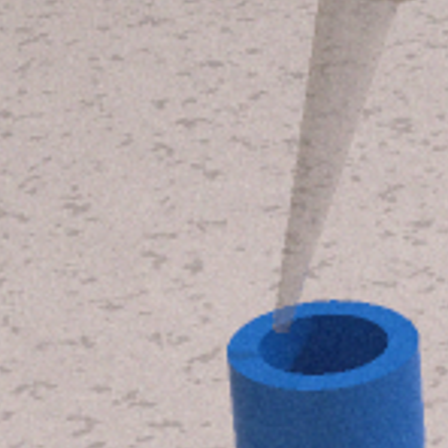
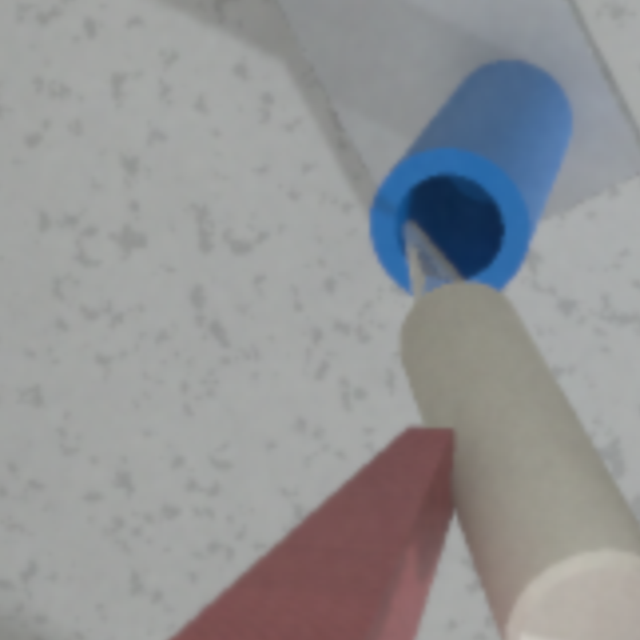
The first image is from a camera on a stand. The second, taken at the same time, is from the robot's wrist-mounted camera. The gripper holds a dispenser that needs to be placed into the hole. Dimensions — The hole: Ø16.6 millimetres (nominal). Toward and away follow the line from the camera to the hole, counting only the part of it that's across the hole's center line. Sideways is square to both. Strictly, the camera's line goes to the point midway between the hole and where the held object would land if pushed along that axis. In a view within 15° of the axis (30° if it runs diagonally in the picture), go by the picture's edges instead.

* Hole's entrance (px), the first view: (323, 343)
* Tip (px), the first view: (280, 330)
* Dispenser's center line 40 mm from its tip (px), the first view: (351, 30)
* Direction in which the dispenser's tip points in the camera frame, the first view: [-0.24, 0.93, 0.26]
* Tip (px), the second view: (409, 227)
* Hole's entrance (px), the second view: (449, 228)
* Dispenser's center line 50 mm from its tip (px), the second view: (465, 350)
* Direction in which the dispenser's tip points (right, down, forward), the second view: [-0.25, -0.34, 0.90]
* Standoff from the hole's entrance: 3 mm
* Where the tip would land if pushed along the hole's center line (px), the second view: (413, 221)
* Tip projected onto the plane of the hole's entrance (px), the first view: (282, 352)
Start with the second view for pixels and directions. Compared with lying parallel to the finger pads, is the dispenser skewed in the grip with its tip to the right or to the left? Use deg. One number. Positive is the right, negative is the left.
-18
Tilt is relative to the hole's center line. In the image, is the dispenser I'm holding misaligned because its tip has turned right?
No
